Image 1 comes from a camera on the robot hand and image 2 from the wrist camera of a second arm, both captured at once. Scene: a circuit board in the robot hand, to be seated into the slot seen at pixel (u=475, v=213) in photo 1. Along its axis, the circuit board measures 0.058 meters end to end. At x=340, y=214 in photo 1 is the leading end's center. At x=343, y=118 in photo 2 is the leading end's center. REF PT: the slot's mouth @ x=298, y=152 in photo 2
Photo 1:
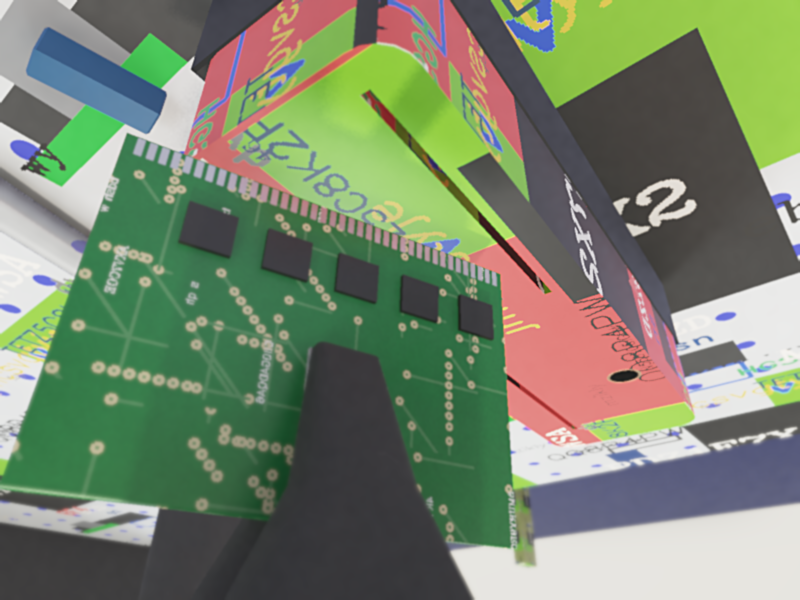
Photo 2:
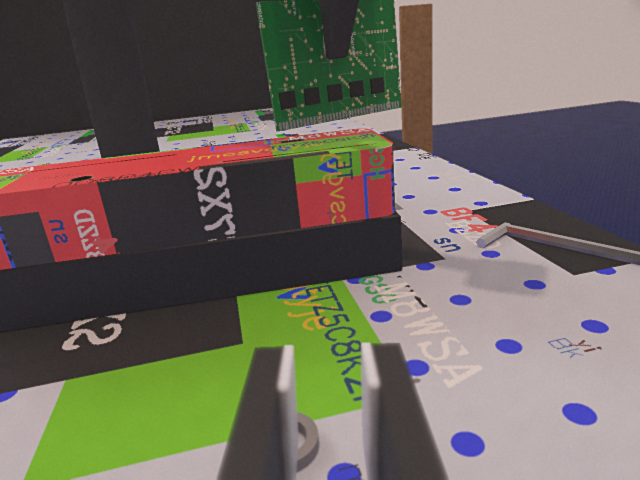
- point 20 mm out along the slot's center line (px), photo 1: x=481, y=285
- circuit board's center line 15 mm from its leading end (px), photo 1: x=333, y=278
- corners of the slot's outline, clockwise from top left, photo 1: x=363, y=99, x=373, y=93, x=550, y=290, x=542, y=292
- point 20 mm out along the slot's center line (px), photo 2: x=293, y=112
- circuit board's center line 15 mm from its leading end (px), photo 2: x=340, y=89
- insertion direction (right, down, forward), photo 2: [0.09, 0.92, 0.38]
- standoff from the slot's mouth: 12 mm
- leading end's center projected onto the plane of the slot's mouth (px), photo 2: x=345, y=140
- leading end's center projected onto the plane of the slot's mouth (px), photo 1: x=343, y=172
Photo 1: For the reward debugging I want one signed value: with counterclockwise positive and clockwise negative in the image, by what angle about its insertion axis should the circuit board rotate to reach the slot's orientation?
-23°
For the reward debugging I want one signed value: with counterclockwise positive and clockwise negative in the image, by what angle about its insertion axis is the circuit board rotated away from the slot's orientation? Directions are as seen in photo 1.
23°
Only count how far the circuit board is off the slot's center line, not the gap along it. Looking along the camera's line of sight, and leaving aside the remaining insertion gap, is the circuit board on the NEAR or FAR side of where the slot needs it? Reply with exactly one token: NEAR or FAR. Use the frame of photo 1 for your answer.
NEAR
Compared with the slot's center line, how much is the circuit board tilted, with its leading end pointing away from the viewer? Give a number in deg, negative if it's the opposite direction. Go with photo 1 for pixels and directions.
-3
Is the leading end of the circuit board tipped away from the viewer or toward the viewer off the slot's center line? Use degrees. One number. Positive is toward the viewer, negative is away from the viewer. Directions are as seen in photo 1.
3
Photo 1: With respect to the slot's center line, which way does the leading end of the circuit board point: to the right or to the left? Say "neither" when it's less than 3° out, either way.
neither
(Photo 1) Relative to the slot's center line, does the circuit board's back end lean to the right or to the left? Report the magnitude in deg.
2° left
